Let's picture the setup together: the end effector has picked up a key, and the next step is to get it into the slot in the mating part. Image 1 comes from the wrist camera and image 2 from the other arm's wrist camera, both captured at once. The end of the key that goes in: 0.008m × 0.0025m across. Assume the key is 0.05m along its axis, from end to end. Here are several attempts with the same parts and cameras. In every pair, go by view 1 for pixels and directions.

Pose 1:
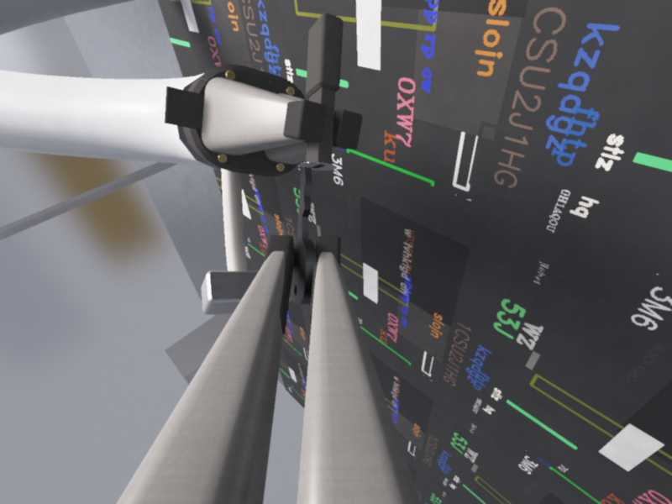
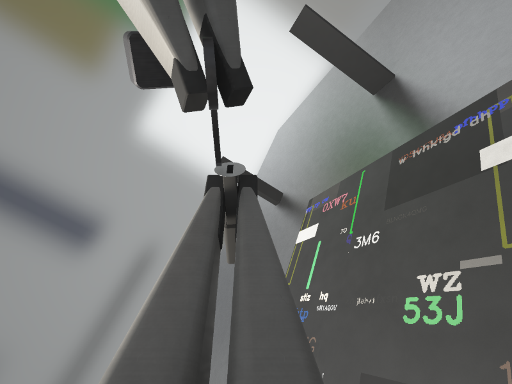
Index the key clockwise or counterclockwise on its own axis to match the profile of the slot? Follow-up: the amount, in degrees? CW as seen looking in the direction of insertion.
clockwise, 7°
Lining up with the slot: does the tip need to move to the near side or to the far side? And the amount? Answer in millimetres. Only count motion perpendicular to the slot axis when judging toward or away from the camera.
far side, 3.3 mm
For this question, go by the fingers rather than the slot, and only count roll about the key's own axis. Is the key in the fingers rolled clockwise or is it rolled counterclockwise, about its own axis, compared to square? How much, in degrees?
clockwise, 21°
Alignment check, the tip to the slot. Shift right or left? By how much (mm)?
right, 4.0 mm
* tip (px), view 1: [307, 168]

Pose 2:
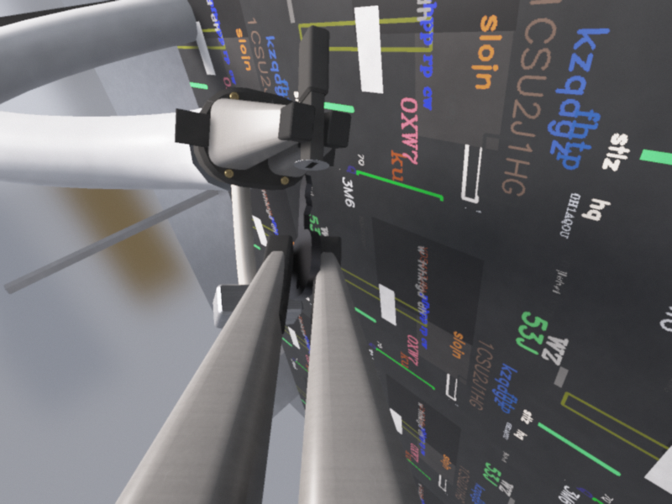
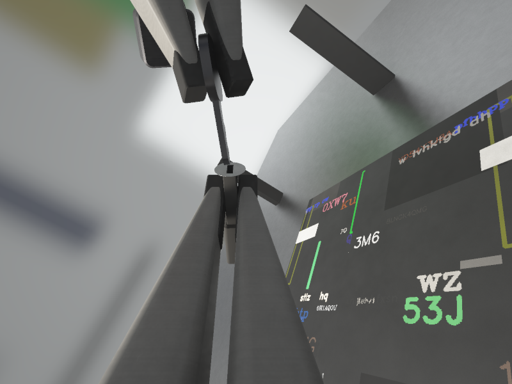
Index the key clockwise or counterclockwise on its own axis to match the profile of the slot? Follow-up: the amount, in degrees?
0°
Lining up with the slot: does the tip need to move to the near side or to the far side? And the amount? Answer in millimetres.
near side, 2.5 mm
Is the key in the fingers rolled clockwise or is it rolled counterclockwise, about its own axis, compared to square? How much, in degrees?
clockwise, 25°
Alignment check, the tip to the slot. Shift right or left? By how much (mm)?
right, 1.8 mm
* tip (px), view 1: [306, 176]

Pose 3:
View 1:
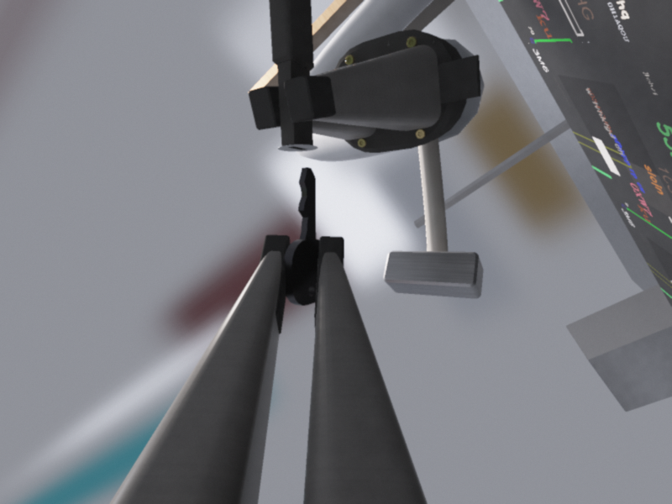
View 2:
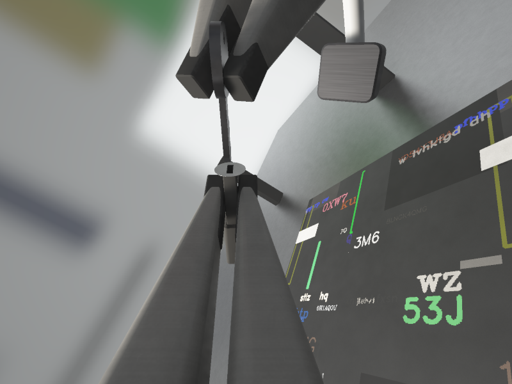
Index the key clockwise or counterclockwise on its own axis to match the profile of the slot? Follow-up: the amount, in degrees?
counterclockwise, 2°
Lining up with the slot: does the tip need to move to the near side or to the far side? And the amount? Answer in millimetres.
near side, 4.0 mm
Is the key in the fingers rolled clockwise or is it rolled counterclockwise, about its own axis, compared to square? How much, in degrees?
counterclockwise, 30°
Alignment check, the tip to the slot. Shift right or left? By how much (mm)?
left, 2.7 mm
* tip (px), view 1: [306, 167]
